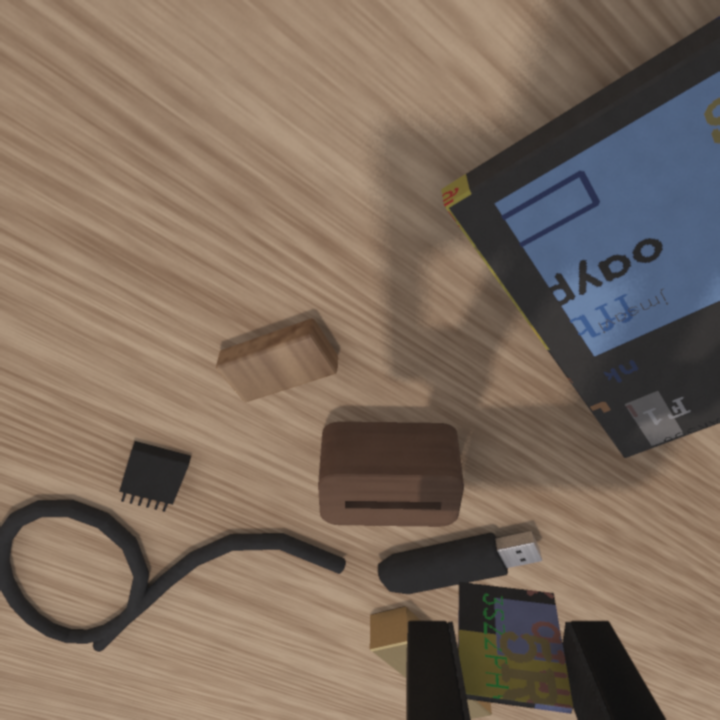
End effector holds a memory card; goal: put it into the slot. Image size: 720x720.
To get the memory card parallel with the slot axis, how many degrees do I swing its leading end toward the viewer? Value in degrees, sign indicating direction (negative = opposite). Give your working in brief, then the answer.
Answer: If it were straight, the memory card would be seen about 63° from end-on
It's seen about 46° from end-on
Its back end leans 63 - 46 = 17° toward the viewer, so its leading end points away from the viewer
Answer: 17

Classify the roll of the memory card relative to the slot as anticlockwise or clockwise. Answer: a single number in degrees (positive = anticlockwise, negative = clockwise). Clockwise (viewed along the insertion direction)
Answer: 1

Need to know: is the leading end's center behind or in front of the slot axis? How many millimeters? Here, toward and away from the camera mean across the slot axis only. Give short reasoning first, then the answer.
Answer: Leading end at (505, 589), slot at (393, 505)
Gap along the axis ≈ 16.2 mm
Pushed straight in, it lands at (496, 534)
Its miss has a component of 36.0 px away from the viewer
Scale that way ≈ 2.08 px/mm
Offset = 36.0 / 2.08 = 17.3 mm
Answer: 17.3 mm behind

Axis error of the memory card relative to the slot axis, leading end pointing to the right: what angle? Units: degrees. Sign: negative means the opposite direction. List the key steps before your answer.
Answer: Leading end at (505, 589)
30 mm back along its center line: (514, 694)
If it were straight, that would be at (525, 716)
The difference has a component of 11.8 px to the left
At about 4.62 px/mm, that's 11.8 / 4.62 = 2.6 mm
Its back end leans asin(2.6 / 30) = 5° that way, so its leading end points to the right
Answer: 5
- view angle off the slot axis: 56°
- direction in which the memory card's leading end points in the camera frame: [0.14, -0.44, 0.89]
